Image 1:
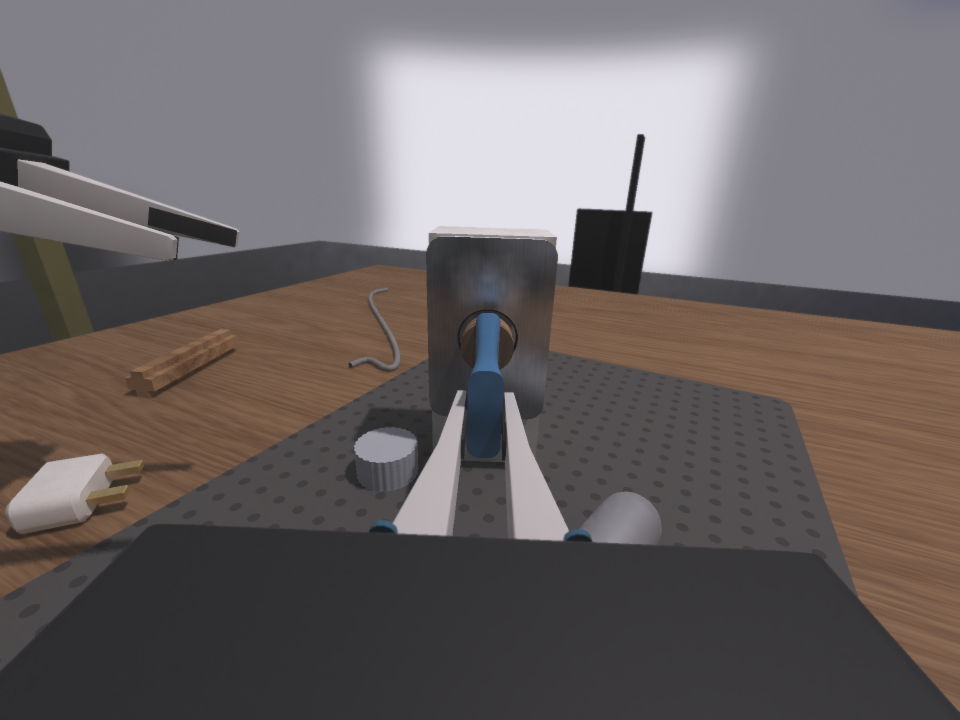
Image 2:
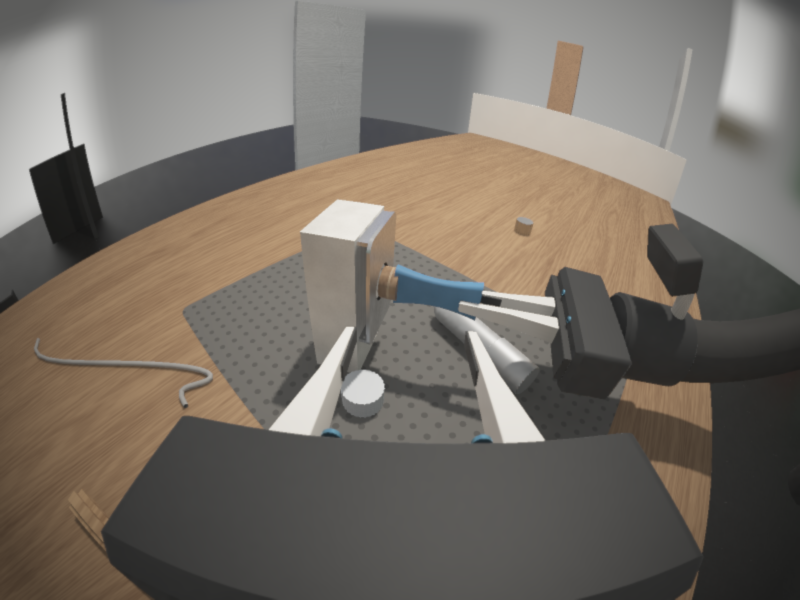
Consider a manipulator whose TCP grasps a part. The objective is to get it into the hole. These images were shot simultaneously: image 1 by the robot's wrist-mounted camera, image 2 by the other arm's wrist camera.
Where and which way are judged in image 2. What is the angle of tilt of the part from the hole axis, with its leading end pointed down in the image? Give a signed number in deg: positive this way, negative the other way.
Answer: 0

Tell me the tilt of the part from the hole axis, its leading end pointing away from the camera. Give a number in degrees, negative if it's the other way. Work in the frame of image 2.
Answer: 0

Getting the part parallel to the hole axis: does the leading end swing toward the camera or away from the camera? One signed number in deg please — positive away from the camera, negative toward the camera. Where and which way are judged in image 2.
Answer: 0
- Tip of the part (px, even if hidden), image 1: (487, 338)
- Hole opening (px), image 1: (487, 338)
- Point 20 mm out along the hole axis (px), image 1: (487, 353)
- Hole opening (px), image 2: (382, 281)
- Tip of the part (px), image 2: (382, 281)
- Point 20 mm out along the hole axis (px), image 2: (406, 286)
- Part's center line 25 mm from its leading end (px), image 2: (413, 287)
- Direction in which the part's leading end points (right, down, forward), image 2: [-0.97, -0.21, 0.15]
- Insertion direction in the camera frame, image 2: [-0.97, -0.21, 0.15]
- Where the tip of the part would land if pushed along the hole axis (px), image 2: (382, 281)
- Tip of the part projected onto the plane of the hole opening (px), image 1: (487, 338)
